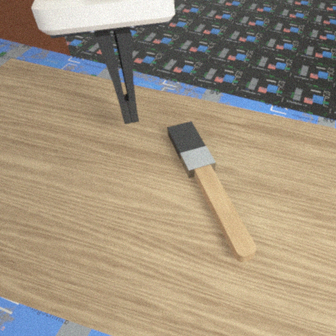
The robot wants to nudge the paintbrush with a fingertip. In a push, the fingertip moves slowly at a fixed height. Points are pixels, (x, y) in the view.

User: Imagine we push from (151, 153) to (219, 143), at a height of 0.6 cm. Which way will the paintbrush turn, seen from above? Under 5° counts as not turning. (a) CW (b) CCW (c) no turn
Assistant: a
